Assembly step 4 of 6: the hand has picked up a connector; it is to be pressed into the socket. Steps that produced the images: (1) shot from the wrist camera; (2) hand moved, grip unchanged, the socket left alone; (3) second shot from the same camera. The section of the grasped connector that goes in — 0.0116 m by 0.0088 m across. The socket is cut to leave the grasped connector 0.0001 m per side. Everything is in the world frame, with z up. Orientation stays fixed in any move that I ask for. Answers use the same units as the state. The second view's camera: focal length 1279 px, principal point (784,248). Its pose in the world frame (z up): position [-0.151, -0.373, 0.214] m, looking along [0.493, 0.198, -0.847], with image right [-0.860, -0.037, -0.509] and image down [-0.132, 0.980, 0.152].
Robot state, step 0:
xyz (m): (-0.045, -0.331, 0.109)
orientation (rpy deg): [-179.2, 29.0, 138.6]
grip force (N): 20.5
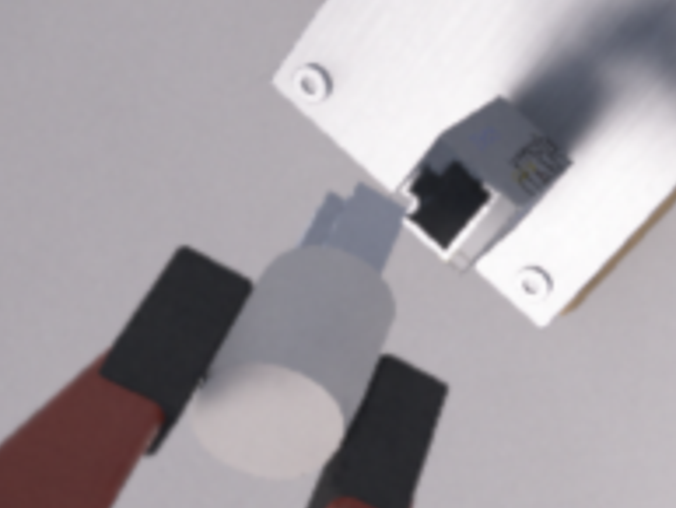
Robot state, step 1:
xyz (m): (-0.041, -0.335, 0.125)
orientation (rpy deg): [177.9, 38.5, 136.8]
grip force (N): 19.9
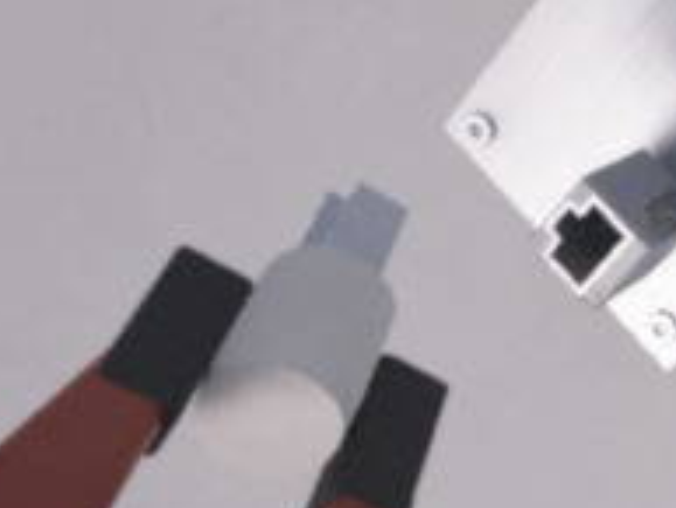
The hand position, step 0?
(-0.045, -0.331, 0.109)
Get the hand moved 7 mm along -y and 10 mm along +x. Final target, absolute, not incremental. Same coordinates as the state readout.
(-0.031, -0.342, 0.125)
